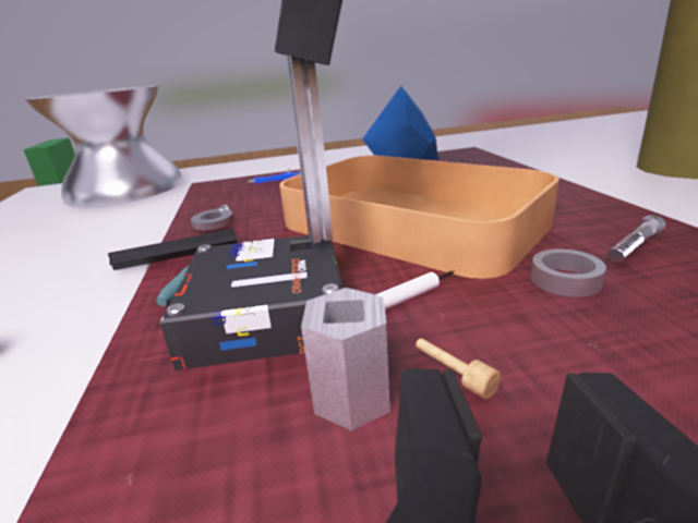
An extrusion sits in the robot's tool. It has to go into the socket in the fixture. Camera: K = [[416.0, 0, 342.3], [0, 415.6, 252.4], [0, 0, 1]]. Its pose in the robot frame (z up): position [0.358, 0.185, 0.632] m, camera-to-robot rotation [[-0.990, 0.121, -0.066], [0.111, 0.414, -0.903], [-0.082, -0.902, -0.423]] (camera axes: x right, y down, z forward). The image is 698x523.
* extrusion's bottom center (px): (320, 238)
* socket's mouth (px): (301, 245)
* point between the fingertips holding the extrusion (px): (301, 58)
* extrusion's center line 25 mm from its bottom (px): (315, 189)
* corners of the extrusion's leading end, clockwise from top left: (308, 237), (327, 233), (333, 239), (313, 243)
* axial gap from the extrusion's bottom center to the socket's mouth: 5.6 mm
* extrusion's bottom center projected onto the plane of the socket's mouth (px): (321, 248)
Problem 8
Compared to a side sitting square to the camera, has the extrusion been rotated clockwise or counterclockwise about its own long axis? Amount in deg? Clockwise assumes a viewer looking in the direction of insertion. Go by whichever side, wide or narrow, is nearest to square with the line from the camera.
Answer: 14° counterclockwise
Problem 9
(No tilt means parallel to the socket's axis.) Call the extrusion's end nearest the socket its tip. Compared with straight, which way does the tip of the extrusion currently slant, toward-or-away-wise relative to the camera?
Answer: Toward the camera
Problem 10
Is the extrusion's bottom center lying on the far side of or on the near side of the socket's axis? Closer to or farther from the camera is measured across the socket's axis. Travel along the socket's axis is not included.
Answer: near side
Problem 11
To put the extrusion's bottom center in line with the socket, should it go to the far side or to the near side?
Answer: far side
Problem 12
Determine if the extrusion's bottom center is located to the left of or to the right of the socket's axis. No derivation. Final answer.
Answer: right
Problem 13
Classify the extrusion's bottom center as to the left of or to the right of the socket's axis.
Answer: right
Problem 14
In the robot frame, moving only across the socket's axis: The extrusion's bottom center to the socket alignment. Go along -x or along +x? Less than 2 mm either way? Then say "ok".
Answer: +x
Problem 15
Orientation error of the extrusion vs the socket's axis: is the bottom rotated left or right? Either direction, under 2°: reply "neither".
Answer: neither
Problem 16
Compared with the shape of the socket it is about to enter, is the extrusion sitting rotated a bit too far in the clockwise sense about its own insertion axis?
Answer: No
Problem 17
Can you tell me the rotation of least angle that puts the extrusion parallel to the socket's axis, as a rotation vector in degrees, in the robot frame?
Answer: [-3, 0, 0]
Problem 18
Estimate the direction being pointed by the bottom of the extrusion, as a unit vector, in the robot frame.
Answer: [0.00, 0.05, -1.00]
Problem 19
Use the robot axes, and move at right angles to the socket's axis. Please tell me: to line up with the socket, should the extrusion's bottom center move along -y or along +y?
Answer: -y
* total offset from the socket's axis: 12.7 mm
